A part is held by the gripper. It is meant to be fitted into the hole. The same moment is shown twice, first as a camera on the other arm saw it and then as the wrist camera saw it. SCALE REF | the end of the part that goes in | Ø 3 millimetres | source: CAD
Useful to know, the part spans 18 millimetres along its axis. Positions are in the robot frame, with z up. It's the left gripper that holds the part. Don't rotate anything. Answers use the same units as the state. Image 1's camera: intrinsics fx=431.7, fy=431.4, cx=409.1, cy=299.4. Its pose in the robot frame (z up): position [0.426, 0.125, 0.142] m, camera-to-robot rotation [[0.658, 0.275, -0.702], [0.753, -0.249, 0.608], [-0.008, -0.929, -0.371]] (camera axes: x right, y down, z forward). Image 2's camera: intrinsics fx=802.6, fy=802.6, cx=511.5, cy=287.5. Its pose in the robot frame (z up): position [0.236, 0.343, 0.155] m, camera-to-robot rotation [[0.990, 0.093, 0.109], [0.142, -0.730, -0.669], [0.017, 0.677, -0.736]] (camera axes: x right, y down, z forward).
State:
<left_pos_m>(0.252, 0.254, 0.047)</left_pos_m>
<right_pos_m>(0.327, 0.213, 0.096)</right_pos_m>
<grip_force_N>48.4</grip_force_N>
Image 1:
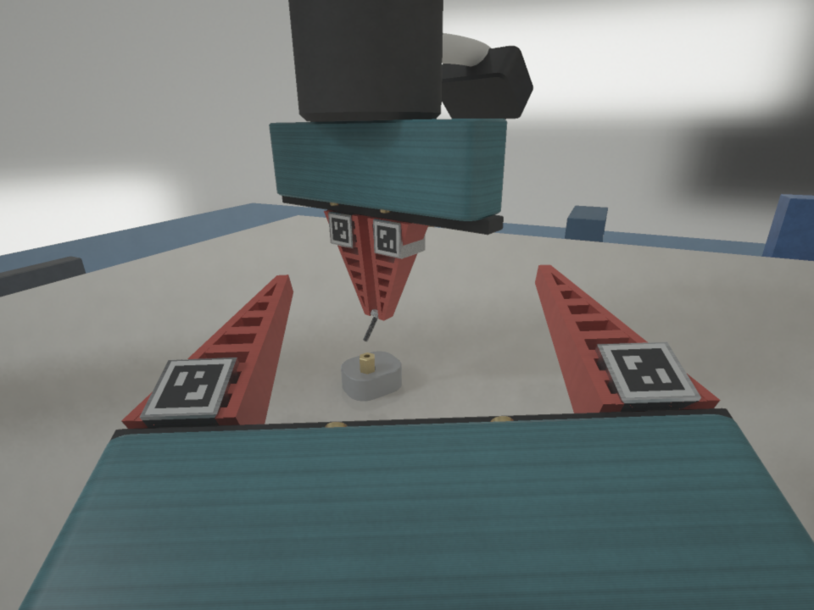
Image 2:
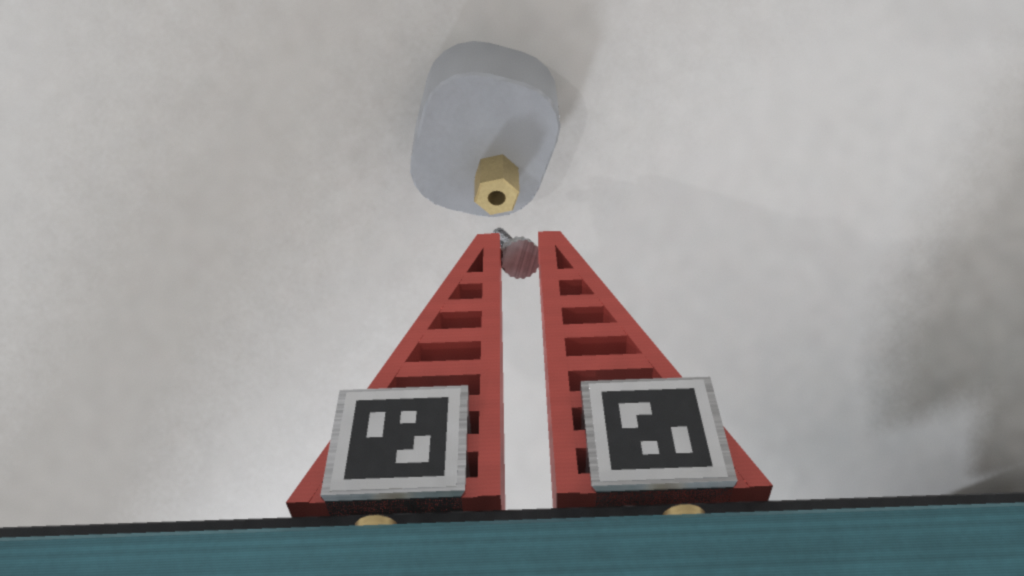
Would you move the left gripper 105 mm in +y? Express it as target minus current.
(0.000, 0.105, 0.000)

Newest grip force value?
48.4 N

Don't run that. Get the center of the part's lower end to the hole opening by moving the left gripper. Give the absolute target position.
(0.251, 0.255, 0.037)
